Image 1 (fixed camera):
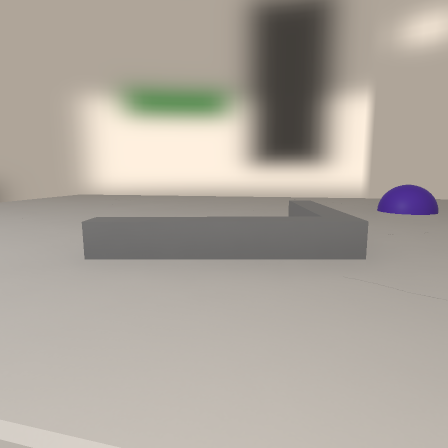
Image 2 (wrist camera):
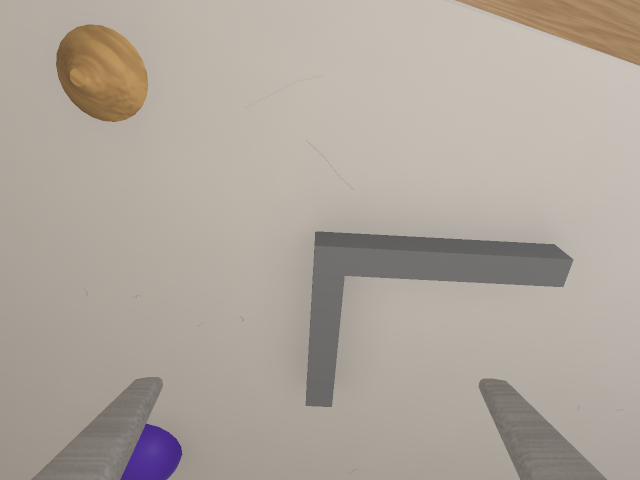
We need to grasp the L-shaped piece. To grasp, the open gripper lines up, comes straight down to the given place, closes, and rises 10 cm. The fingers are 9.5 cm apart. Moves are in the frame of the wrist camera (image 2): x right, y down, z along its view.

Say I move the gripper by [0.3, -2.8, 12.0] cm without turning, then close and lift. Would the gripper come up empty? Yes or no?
Yes

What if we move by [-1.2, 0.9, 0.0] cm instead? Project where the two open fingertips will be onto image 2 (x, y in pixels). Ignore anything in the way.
[123, 411] and [439, 412]

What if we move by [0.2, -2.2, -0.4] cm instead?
[163, 312] and [490, 313]
